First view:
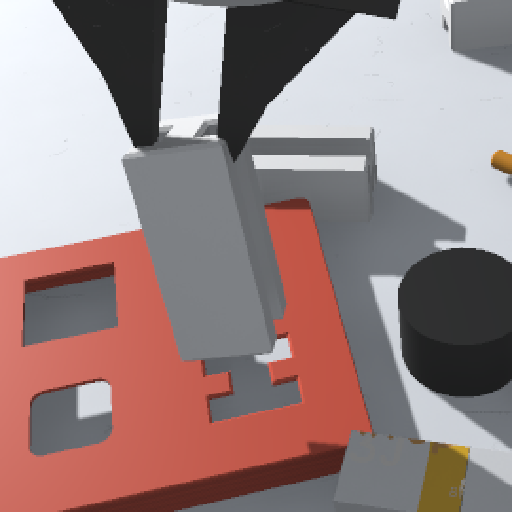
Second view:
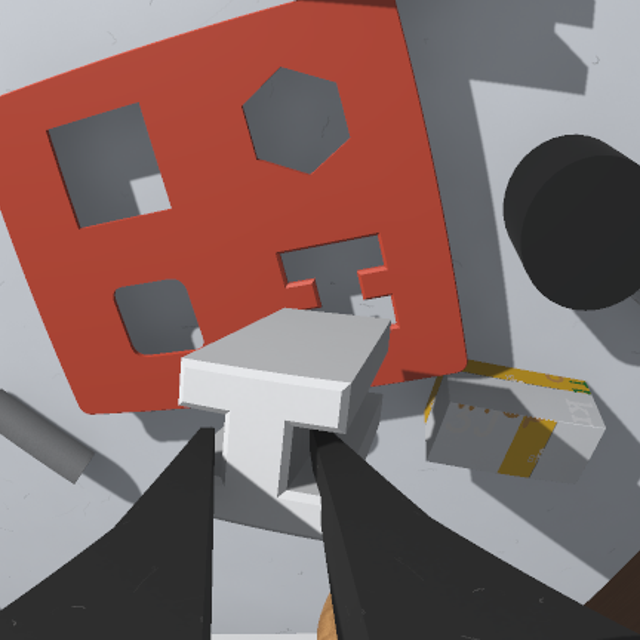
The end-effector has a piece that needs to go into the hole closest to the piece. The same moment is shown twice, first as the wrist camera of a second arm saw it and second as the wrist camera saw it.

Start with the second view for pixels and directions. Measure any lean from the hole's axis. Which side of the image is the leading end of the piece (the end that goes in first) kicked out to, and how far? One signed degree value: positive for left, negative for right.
-9°
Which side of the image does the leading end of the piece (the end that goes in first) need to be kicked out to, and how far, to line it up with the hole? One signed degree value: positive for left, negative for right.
9°
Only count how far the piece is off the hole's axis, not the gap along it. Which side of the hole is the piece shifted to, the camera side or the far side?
The far side, 7.2 mm.
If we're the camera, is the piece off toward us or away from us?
away from us
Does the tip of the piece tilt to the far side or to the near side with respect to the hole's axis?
Far side
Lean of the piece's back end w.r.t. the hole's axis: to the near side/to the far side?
Near side
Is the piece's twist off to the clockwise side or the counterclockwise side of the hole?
clockwise
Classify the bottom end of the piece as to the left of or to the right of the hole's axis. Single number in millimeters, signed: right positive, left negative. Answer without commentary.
+2.2
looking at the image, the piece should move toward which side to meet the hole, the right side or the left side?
the left side
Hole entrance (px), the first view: [250, 376]
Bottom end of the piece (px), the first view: [237, 334]
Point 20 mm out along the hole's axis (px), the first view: [241, 338]
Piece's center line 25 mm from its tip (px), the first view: [218, 265]
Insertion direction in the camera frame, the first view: [0.07, 0.70, 0.71]
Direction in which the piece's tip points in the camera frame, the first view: [0.16, 0.88, 0.44]
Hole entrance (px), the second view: [338, 291]
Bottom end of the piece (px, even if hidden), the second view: [332, 365]
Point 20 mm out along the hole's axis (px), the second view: [332, 321]
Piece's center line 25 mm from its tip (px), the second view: [312, 389]
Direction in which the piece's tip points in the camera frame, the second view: [0.33, 0.04, 0.94]
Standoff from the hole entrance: 30.8 mm
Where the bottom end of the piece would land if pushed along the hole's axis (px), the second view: [342, 312]
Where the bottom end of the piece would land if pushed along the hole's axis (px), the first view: [252, 393]
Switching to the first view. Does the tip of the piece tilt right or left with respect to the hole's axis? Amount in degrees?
0°
